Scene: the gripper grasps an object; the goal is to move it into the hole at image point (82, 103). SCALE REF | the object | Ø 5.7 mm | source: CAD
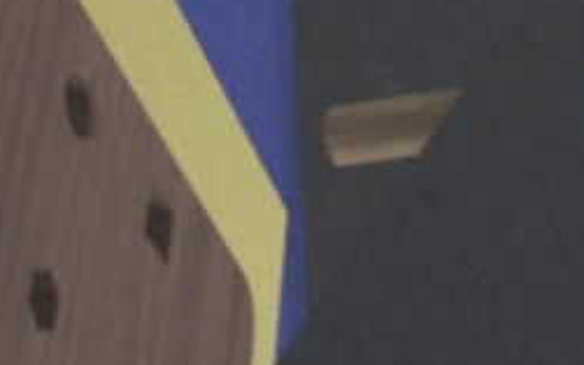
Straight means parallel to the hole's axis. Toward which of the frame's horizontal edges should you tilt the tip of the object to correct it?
Toward the top edge

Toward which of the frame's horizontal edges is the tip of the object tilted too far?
Toward the bottom edge

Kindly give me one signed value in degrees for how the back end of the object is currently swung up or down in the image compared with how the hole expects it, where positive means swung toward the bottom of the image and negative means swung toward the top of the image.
-2°

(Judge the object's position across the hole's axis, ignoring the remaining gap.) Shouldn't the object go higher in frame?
Yes

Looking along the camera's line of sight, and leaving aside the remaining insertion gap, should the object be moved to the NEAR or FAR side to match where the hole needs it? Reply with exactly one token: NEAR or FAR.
NEAR

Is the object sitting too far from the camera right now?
Yes

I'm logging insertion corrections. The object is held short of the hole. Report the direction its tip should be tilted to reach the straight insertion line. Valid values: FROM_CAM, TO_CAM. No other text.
TO_CAM

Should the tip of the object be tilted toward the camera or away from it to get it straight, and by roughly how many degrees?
Toward the camera, 5°

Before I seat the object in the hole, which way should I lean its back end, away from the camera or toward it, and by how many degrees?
Away from the camera, by 5 degrees.
